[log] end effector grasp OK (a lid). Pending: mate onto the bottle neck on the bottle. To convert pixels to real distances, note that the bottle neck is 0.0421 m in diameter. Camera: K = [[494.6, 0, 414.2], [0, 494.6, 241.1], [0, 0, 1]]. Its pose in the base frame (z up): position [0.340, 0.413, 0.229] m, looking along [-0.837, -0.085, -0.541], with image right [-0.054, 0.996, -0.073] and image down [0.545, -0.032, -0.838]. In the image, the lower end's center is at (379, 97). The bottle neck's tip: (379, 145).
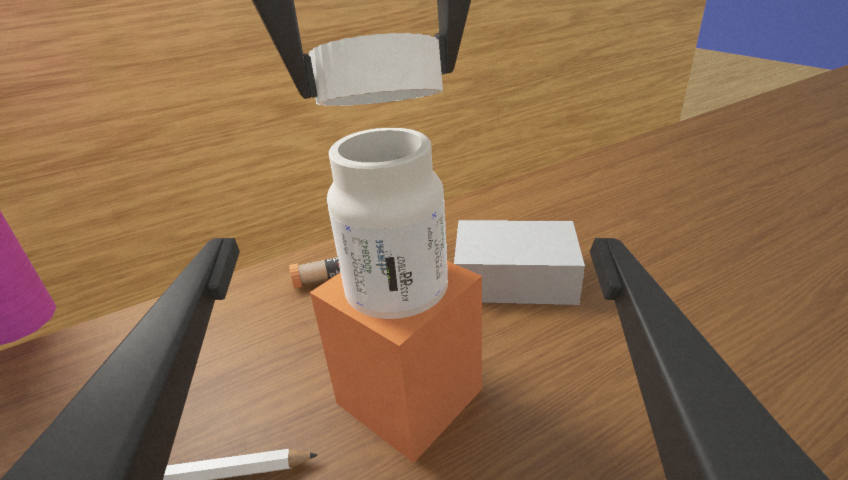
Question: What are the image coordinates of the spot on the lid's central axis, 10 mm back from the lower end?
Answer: (376, 70)

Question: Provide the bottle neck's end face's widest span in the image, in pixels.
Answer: 99

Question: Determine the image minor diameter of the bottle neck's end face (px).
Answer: 37

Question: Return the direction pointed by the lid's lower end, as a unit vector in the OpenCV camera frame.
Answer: [0.10, 0.97, 0.20]

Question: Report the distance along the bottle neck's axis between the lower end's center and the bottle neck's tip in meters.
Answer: 0.0213 m

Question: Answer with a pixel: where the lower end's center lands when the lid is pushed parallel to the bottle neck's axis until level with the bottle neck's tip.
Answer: (385, 151)

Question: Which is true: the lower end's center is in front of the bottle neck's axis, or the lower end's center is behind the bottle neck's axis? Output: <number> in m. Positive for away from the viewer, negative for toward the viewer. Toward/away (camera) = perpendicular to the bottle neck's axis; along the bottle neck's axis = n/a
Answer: -0.0068

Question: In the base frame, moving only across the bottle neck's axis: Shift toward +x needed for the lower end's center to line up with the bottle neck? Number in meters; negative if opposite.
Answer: -0.0064

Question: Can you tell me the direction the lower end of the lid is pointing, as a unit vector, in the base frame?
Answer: [0.36, 0.06, -0.93]

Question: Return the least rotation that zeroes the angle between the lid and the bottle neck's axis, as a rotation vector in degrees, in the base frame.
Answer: [-3, 21, 0]

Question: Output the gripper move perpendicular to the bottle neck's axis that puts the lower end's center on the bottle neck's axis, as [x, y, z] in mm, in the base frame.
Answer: [-6.4, -3.2, 0.0]

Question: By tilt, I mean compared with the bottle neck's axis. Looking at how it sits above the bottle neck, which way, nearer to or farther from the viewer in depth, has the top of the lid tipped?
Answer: Away from the viewer

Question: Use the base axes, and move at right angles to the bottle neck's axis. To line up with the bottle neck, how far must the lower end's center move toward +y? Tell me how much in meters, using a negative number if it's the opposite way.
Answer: -0.0032
